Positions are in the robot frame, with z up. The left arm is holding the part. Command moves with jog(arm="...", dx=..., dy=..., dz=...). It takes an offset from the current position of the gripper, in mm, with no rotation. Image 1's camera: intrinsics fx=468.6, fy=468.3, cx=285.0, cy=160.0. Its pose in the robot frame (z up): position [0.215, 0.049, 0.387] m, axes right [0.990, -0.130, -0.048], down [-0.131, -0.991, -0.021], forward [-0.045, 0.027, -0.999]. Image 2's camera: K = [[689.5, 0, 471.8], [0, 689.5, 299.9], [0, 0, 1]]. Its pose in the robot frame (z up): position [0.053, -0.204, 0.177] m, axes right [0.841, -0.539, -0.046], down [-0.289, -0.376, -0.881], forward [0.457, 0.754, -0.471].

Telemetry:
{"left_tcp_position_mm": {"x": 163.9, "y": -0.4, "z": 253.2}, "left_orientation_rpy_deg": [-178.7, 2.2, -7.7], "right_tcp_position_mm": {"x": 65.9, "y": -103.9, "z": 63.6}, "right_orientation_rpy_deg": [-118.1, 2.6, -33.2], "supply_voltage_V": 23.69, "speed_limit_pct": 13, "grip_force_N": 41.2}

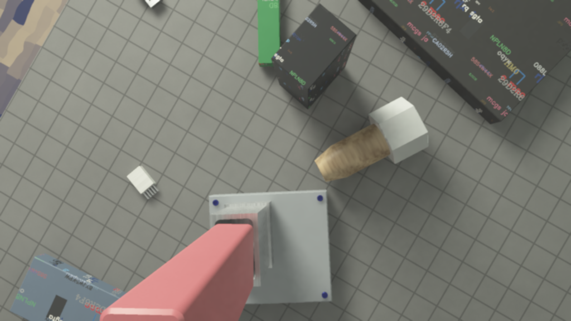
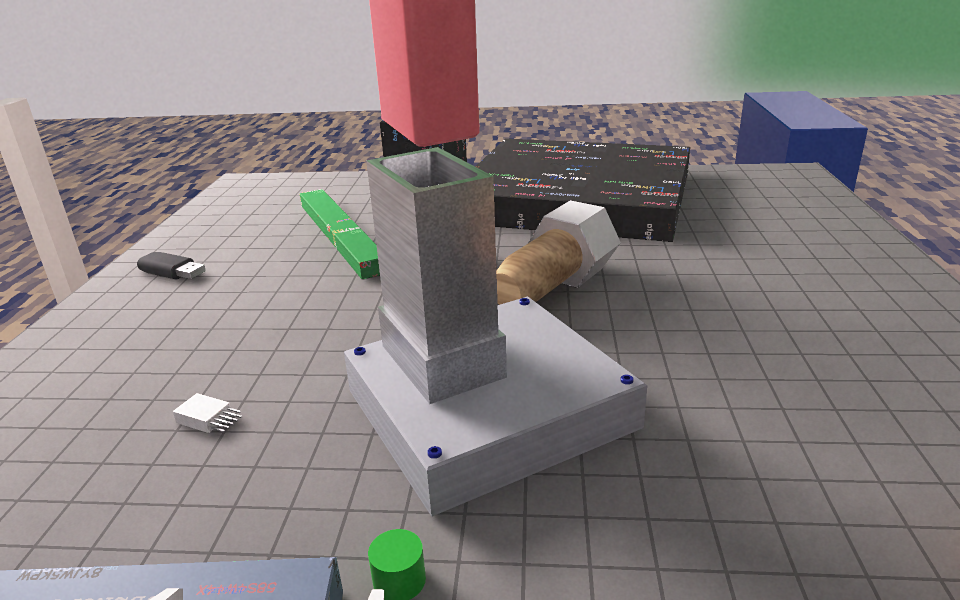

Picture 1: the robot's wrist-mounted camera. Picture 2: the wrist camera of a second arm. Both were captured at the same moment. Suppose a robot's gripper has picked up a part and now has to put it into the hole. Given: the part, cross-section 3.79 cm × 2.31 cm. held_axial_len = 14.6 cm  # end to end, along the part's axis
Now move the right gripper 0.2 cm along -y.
jog(arm="right", dx=0.0, dy=-2.0, dz=0.0)
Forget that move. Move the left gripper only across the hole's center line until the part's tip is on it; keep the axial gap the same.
jog(arm="left", dx=-1.4, dy=1.3, dz=0.0)
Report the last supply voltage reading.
23.69 V
